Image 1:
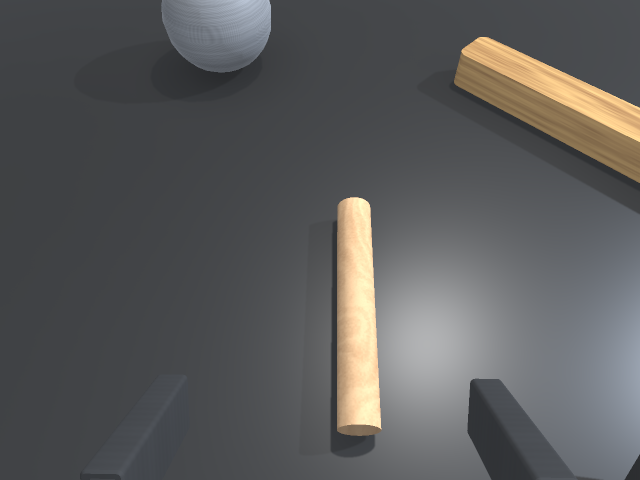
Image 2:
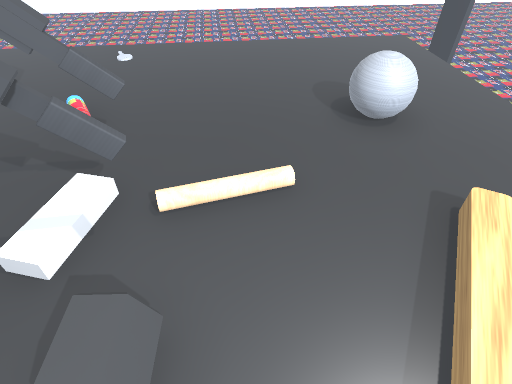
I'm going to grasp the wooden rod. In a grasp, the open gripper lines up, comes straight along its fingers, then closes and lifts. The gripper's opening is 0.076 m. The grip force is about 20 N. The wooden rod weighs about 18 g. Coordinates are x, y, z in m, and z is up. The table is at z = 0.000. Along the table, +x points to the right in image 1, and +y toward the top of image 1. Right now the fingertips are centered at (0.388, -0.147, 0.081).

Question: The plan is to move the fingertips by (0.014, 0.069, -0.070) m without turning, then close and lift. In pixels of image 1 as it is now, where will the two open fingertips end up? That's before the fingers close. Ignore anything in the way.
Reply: (275, 299) and (436, 301)

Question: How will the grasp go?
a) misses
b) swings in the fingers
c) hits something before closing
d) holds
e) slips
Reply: d

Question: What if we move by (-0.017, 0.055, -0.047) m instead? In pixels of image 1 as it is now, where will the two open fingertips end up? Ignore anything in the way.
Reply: (195, 303) and (375, 305)

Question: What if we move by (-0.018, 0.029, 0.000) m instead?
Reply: (144, 307) and (391, 309)

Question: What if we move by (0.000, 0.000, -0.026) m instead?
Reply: (208, 427) and (448, 431)
